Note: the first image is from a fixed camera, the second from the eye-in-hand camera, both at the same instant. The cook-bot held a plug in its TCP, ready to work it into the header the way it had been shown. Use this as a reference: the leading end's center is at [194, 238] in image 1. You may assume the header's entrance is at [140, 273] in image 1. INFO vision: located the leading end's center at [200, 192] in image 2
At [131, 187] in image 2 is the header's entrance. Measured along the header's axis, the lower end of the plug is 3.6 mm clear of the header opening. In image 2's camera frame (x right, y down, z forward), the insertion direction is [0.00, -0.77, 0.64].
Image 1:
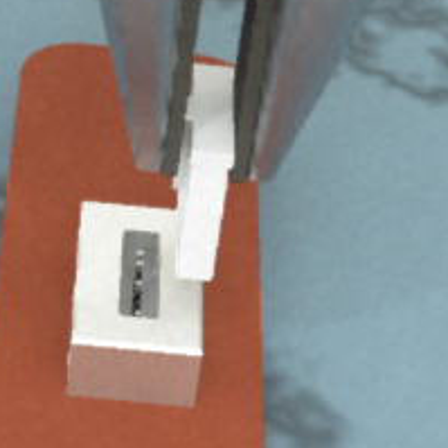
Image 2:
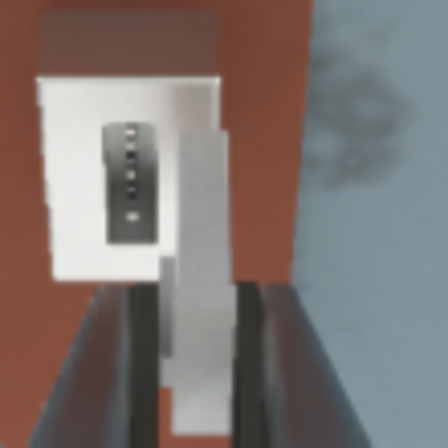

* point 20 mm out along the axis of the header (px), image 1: [157, 143]
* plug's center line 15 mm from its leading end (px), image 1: [208, 141]
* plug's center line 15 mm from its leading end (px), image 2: [202, 325]
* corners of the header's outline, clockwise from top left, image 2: [100, 123], [157, 122], [158, 246], [106, 246]
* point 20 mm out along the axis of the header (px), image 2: [128, 362]
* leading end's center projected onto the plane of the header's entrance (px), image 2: [199, 162]
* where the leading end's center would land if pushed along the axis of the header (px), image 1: [190, 260]
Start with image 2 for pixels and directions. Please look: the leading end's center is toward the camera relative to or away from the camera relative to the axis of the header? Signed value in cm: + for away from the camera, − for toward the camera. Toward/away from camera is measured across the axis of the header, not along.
-0.3
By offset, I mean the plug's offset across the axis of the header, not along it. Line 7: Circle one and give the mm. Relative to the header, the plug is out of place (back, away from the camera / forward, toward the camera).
Forward, toward the camera, 3 mm
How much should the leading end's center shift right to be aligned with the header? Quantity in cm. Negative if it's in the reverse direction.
-0.6
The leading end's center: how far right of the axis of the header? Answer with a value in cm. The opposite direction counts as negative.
0.6
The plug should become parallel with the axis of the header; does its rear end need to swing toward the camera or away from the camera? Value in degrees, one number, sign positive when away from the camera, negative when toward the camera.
0
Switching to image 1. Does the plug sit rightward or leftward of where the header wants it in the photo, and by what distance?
Rightward, 6 mm
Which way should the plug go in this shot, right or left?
It should go left.
